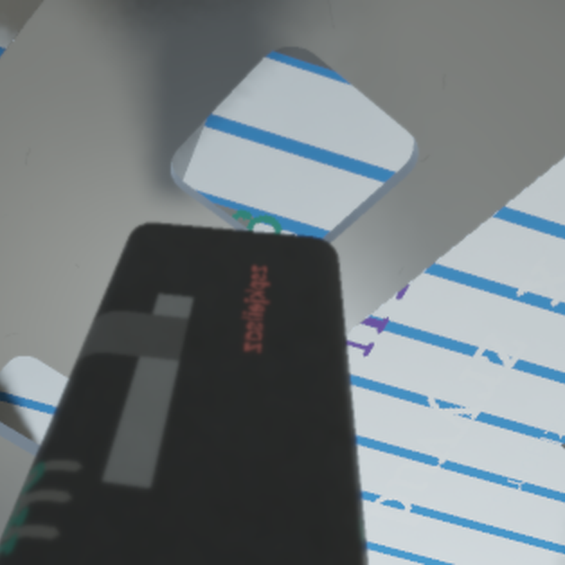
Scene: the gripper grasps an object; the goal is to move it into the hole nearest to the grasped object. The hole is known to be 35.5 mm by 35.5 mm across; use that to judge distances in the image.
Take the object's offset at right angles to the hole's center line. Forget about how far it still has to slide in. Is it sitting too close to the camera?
No
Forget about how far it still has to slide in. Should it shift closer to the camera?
Yes
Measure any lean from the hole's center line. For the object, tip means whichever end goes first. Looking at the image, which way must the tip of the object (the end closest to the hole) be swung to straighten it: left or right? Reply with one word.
left
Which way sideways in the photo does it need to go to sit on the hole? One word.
right
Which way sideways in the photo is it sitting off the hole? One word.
left
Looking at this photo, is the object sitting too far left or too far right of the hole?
It's sitting too far left.
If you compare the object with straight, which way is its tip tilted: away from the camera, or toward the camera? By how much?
Away from the camera, 6 degrees
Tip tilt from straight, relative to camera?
6° away from the camera.
